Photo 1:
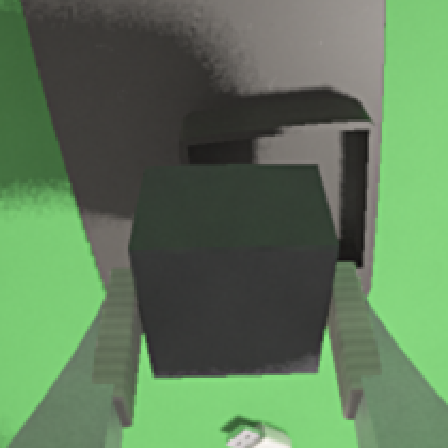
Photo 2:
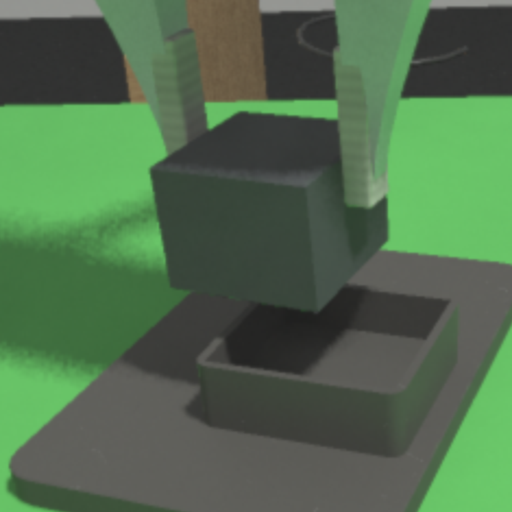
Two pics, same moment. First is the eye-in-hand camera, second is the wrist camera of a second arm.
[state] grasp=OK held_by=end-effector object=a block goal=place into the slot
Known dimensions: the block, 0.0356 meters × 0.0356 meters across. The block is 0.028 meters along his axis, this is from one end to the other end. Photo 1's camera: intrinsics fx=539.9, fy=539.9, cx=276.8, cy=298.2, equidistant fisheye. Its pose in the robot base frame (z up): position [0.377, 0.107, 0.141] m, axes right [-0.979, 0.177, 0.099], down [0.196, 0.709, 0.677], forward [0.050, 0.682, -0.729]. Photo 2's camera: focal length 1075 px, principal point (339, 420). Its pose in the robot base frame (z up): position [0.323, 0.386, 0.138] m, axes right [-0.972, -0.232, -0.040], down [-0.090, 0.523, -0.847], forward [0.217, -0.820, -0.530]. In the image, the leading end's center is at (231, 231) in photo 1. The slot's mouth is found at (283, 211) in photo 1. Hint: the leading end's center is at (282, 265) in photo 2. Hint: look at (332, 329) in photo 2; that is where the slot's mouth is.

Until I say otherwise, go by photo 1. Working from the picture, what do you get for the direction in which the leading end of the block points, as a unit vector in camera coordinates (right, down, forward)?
[-0.08, -0.71, 0.70]

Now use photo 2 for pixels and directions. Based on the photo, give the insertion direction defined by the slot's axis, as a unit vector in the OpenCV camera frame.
[0.04, 0.85, 0.53]

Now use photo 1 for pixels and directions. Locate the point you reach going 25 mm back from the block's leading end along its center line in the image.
(234, 312)

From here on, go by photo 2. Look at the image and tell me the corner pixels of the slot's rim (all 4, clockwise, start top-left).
(281, 279), (451, 300), (394, 389), (203, 360)

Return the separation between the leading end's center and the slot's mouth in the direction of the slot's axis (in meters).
0.0118 m

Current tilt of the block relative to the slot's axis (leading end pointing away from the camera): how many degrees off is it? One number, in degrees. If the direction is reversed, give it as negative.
2

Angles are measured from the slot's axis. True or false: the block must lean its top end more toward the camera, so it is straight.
False

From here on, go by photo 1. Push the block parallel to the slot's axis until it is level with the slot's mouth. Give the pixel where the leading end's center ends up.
(230, 203)

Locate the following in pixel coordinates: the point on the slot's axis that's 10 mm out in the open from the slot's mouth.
(288, 235)

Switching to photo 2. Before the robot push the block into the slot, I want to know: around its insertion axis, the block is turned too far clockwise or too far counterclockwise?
Too far clockwise

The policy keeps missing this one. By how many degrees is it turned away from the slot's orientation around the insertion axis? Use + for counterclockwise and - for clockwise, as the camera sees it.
-6°

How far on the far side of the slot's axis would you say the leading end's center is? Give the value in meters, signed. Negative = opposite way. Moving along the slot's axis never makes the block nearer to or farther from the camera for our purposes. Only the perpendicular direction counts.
0.0089

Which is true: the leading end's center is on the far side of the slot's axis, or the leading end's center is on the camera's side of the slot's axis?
far side

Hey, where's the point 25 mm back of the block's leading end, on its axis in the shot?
(270, 155)

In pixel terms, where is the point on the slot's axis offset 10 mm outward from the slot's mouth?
(330, 287)

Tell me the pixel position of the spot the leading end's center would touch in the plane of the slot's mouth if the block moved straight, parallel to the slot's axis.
(286, 313)

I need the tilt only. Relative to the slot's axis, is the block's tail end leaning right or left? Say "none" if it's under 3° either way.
none

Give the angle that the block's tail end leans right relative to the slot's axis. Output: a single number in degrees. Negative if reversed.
-2
